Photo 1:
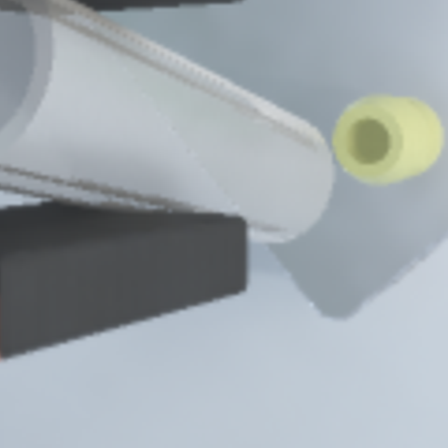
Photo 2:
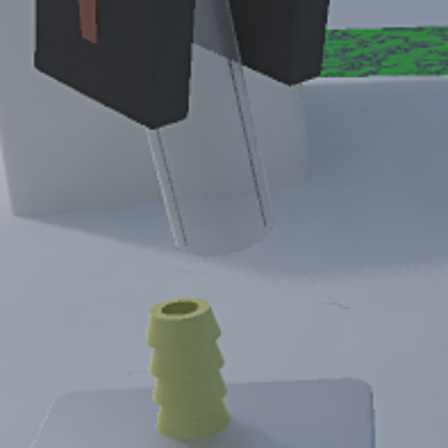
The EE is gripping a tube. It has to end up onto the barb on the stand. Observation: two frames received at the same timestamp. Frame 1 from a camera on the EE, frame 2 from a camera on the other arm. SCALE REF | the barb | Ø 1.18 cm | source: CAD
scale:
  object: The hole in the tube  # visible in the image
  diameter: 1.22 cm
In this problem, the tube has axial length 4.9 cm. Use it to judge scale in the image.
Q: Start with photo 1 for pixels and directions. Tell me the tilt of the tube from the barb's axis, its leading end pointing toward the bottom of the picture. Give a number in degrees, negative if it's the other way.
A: 13

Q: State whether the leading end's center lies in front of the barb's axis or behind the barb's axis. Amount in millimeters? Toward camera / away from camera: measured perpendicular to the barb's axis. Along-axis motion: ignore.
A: Behind, 8 mm

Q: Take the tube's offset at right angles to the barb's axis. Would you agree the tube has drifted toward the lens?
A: No

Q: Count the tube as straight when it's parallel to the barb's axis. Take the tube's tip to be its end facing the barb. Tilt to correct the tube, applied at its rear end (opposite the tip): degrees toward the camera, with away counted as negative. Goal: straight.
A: 3°

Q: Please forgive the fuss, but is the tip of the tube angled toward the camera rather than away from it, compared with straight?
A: Yes

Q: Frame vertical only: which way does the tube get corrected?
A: Toward the top

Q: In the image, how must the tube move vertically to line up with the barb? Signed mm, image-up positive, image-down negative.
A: +3 mm
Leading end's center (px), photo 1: [274, 178]
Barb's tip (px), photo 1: [367, 141]
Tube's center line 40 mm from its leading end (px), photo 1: [46, 97]
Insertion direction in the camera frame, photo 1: [0.25, 0.00, 0.97]
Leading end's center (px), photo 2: [224, 230]
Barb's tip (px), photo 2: [180, 308]
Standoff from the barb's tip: 13 mm
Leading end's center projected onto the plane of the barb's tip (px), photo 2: [233, 310]
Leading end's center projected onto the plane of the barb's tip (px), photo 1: [310, 171]
